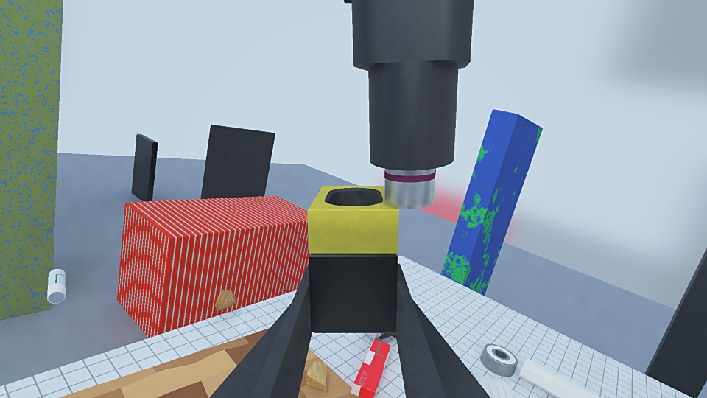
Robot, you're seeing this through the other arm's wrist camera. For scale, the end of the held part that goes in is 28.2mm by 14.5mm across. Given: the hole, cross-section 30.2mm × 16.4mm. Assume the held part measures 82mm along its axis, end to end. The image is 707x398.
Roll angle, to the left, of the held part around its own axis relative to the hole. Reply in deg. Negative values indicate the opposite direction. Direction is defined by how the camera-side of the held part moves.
12
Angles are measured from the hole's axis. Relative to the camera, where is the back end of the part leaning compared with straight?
Toward the camera
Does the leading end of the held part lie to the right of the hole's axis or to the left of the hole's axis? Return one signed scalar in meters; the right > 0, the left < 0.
0.0183
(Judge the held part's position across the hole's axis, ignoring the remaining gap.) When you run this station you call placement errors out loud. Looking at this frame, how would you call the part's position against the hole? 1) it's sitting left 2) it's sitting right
2
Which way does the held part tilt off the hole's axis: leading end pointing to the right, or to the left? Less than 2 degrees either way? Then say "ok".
ok
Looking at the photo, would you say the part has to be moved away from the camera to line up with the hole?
Yes
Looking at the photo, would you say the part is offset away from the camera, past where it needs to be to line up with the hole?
No
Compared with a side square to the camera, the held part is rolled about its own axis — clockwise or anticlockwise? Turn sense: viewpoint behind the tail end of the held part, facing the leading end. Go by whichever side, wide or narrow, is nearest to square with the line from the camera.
clockwise
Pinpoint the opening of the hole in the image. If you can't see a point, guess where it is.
[354, 195]
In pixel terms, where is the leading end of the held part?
[411, 196]
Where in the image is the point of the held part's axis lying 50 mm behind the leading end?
[413, 20]
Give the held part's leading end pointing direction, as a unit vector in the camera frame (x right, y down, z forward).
[0.02, 0.96, 0.28]
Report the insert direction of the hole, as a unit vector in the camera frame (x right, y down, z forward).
[0.00, 0.98, 0.21]
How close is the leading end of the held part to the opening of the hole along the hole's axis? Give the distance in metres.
0.0012 m
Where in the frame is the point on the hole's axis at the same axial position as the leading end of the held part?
[354, 192]
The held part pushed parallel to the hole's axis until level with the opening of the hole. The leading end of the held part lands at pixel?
[411, 199]
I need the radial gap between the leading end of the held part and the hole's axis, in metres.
0.0191 m
